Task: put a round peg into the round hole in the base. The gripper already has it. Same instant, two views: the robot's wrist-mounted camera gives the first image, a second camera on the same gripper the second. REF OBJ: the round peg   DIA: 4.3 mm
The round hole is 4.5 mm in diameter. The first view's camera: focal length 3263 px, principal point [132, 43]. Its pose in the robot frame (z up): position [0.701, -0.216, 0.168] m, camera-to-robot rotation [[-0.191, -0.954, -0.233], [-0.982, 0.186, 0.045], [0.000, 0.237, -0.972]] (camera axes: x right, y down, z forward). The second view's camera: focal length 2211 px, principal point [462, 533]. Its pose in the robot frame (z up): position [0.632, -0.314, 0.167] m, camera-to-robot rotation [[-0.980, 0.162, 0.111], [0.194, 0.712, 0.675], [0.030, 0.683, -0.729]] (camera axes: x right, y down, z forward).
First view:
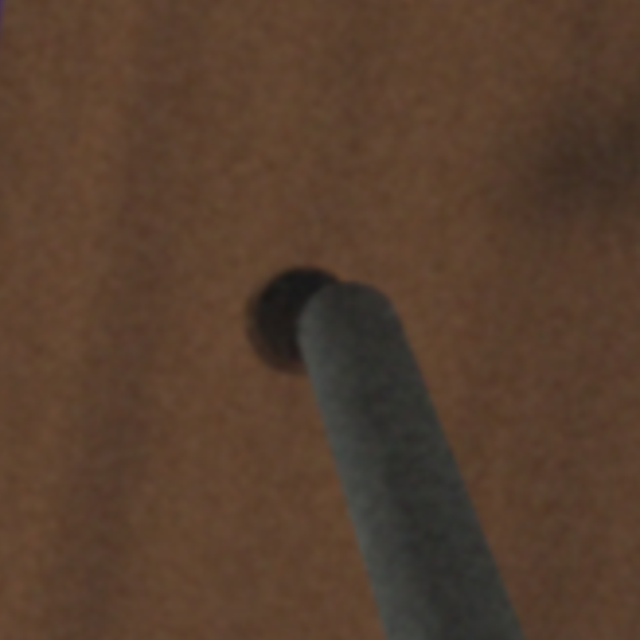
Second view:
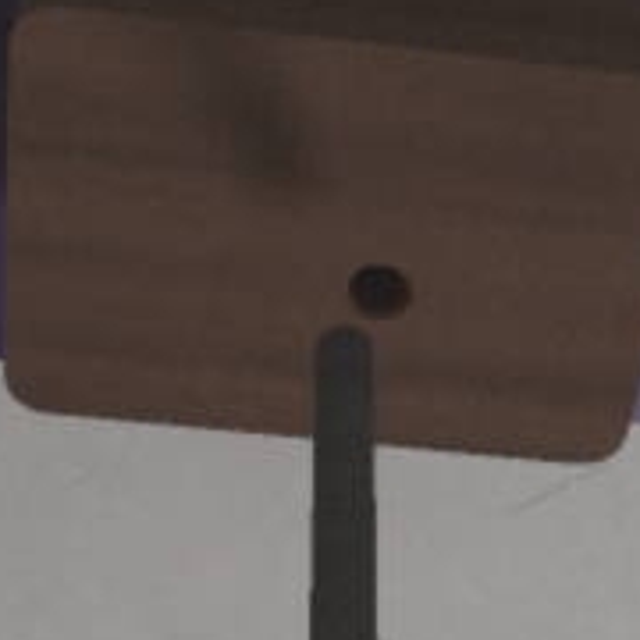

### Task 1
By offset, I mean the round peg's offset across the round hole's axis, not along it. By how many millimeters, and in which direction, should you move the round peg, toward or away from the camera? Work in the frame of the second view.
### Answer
1.2 mm away from the camera

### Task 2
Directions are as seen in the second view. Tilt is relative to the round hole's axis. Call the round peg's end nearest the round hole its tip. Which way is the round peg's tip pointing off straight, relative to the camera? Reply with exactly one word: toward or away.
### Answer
away

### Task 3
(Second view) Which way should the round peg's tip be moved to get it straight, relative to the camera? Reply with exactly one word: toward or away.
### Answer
toward

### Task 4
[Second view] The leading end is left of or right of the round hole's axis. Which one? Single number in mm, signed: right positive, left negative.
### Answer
-2.4

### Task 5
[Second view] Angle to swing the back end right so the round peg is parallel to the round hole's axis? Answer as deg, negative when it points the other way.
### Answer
0
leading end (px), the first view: [349, 330]
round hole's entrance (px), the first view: [305, 318]
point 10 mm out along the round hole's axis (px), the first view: [318, 395]
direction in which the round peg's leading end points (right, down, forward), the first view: [-0.05, -0.24, 0.97]
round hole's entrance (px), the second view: [377, 292]
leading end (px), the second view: [344, 349]
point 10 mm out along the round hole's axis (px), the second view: [377, 374]
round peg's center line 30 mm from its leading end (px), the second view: [343, 628]
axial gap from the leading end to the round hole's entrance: 8.6 mm
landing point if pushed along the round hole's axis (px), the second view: [345, 278]
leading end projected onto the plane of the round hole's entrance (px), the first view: [336, 267]
